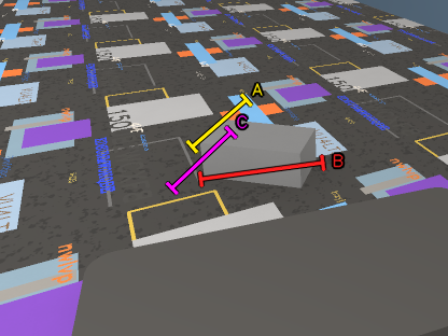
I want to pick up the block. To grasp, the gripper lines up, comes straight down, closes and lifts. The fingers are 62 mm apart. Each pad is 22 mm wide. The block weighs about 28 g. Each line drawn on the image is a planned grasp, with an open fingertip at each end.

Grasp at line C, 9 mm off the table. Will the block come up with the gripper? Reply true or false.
true
